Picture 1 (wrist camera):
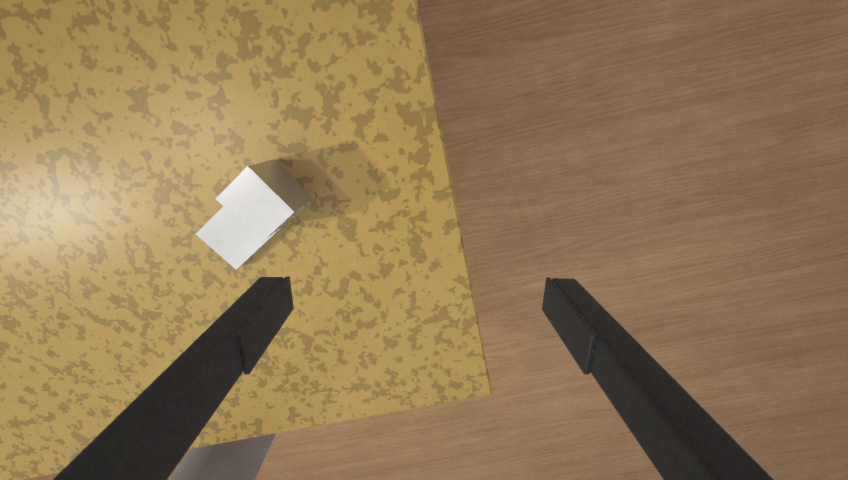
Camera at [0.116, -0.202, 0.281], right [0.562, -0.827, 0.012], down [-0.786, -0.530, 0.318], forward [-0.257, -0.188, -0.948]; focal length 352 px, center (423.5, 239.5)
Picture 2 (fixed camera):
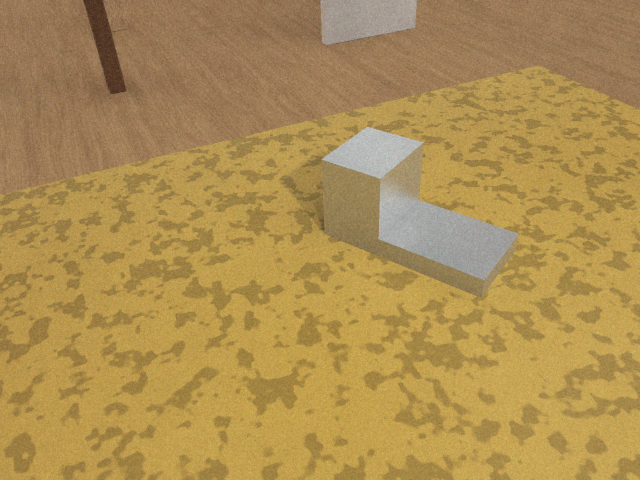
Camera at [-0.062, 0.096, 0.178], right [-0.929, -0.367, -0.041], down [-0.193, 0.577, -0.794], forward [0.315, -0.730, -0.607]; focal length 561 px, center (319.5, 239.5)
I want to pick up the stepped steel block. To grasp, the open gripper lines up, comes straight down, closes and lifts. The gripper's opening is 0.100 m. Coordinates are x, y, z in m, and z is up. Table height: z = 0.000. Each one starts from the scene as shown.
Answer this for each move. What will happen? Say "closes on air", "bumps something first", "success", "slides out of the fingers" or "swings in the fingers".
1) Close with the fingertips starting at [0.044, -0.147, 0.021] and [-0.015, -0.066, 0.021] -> slides out of the fingers
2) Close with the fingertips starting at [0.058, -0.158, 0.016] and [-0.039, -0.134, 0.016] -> success
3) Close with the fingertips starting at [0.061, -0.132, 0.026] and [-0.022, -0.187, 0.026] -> slides out of the fingers
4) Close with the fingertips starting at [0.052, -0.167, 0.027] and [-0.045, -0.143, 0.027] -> success
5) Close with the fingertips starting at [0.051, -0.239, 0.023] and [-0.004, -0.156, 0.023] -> bumps something first
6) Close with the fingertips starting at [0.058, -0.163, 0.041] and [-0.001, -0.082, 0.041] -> slides out of the fingers
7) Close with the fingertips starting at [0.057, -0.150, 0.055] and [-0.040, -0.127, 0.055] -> closes on air
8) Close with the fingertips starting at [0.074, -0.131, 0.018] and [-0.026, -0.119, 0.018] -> success
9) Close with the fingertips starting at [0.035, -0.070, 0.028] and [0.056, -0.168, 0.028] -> closes on air
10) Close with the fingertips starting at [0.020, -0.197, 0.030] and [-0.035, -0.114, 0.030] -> slides out of the fingers
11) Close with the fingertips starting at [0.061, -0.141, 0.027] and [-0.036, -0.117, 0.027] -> success
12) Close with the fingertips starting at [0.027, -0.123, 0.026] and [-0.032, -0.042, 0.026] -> bumps something first
